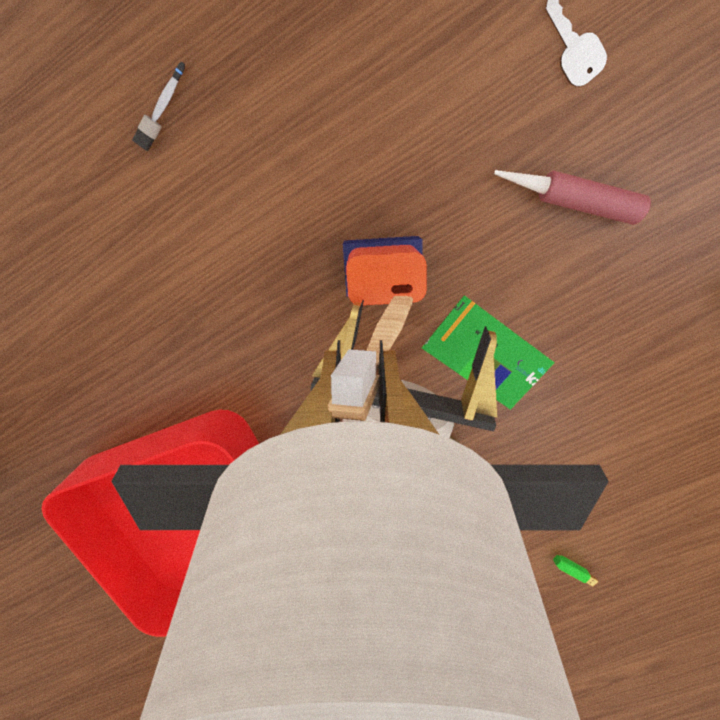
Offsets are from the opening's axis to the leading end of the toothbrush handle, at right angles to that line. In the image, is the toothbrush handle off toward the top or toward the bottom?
Bottom
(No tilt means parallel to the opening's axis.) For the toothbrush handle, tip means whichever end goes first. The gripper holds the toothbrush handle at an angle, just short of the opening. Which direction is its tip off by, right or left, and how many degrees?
Right, 12 degrees
